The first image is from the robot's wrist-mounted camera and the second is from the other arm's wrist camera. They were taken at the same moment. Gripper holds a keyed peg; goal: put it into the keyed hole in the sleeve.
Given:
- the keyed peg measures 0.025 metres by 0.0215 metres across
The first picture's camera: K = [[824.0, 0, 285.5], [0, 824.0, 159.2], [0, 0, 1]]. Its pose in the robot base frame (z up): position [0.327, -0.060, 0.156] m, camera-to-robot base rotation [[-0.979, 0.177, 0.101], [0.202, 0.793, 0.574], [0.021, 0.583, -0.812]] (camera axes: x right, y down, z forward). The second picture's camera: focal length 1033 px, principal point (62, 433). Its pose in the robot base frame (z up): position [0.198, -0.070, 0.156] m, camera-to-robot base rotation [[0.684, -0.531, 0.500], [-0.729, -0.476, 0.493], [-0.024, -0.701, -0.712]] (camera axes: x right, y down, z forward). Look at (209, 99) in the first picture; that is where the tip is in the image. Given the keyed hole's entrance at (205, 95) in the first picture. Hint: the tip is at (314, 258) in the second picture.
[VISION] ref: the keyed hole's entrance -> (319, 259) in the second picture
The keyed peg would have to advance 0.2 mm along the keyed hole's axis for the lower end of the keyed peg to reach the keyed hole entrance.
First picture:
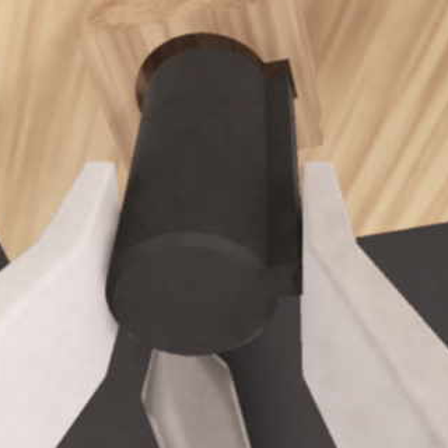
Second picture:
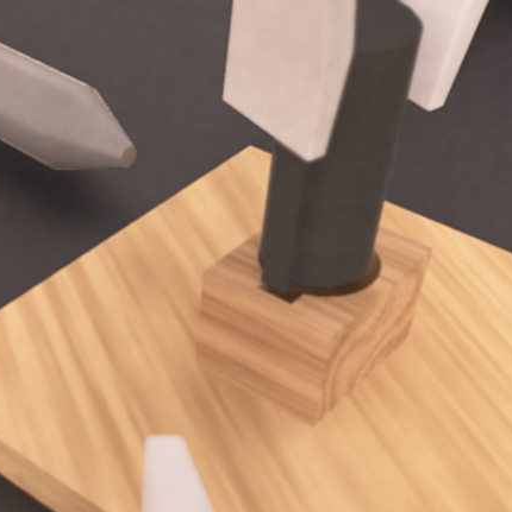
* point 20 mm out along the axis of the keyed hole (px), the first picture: (197, 163)
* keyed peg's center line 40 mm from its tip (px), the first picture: (195, 257)
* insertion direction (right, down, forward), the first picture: [-0.02, -0.58, 0.81]
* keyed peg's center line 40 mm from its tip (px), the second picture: (348, 65)
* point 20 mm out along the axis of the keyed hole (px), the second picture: (335, 170)
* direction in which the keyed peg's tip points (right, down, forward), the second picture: [0.03, 0.70, 0.72]
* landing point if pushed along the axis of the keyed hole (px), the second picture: (313, 259)
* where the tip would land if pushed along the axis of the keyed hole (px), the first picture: (209, 99)
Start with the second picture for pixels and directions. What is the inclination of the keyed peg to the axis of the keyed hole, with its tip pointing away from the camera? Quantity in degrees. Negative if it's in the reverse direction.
0
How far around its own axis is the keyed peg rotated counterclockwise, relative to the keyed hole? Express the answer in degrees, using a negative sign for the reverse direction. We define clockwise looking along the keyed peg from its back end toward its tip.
0
